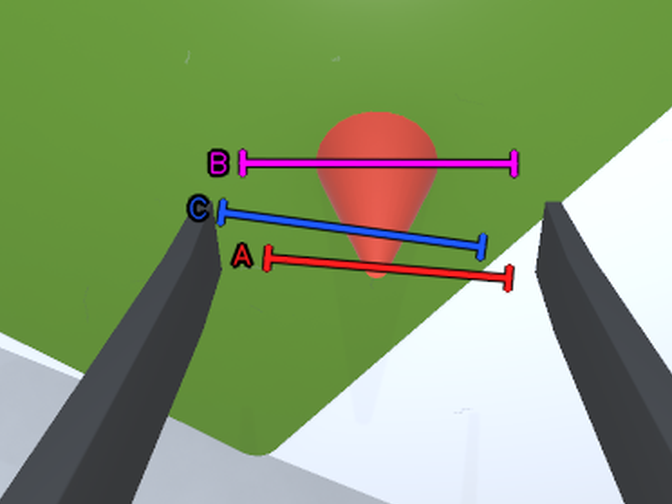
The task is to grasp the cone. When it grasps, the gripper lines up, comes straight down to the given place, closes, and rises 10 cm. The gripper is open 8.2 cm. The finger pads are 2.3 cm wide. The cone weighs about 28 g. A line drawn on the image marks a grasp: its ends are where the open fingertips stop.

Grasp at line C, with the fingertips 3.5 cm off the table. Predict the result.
It's held firmly, and lifts cleanly.
